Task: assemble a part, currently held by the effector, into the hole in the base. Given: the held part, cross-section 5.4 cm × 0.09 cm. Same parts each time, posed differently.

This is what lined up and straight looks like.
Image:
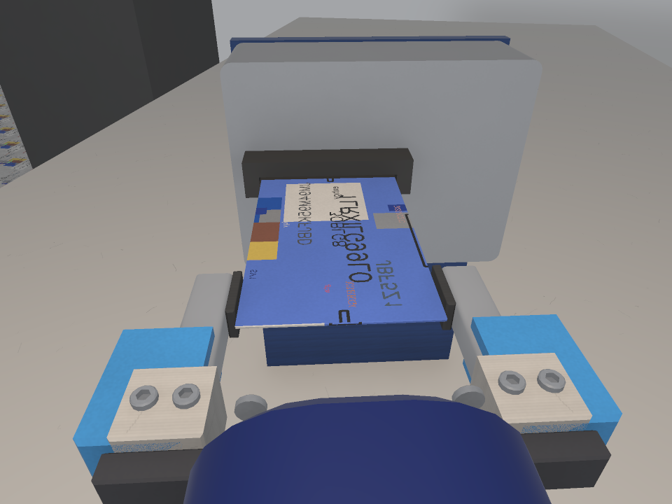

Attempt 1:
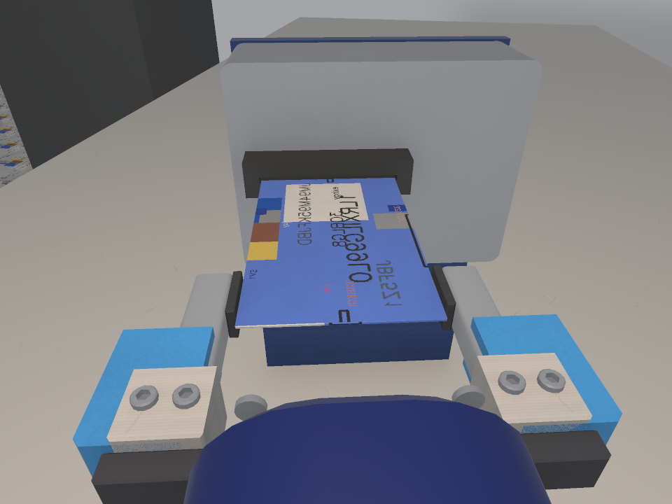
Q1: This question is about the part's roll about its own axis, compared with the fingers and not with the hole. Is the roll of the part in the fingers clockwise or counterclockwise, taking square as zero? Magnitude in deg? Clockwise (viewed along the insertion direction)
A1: 0 deg

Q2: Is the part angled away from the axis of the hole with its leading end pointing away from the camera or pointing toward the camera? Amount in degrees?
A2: 0 deg

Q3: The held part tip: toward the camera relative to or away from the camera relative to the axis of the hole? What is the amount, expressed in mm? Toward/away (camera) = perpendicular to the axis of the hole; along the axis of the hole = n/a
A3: away, 0.1 mm

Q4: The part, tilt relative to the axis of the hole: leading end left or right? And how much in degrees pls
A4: 0 deg

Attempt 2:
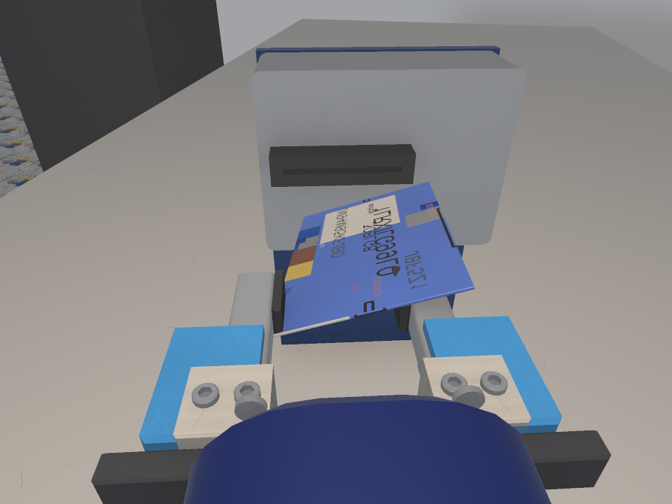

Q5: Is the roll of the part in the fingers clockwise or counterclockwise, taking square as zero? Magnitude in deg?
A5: counterclockwise, 17 deg

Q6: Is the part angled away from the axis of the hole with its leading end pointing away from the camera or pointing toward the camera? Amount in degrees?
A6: away, 9 deg

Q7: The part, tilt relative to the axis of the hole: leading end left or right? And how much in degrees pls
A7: right, 4 deg
